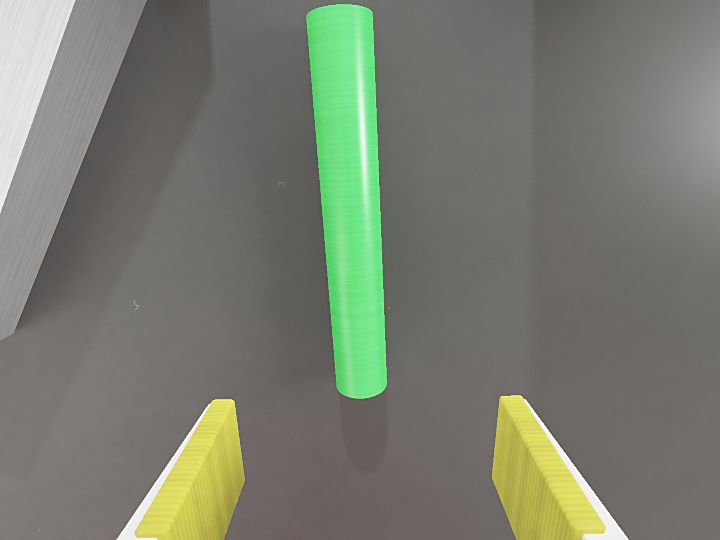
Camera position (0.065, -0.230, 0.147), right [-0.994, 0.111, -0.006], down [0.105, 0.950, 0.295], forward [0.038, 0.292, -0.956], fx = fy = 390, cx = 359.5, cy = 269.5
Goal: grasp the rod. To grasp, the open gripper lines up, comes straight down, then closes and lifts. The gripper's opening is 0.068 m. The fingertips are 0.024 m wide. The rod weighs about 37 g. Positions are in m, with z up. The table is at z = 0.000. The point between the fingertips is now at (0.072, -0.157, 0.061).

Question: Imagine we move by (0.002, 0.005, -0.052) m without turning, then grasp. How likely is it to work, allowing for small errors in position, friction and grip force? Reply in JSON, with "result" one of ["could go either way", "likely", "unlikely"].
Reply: {"result": "likely"}

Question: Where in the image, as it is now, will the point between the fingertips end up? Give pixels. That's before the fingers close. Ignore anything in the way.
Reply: (362, 356)

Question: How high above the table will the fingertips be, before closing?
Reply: 0.009 m
